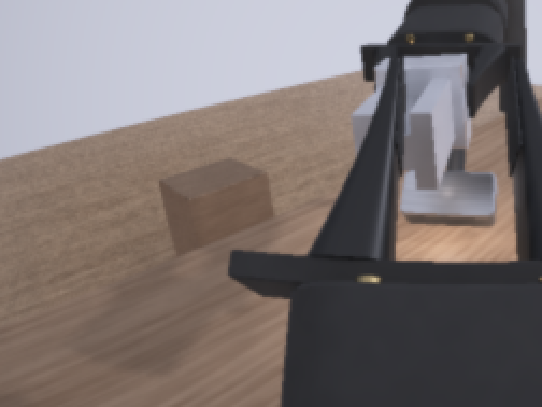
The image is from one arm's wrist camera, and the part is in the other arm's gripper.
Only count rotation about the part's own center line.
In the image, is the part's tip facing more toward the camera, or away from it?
Toward
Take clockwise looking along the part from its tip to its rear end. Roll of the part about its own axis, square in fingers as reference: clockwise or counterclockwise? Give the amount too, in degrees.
Counterclockwise, 2°
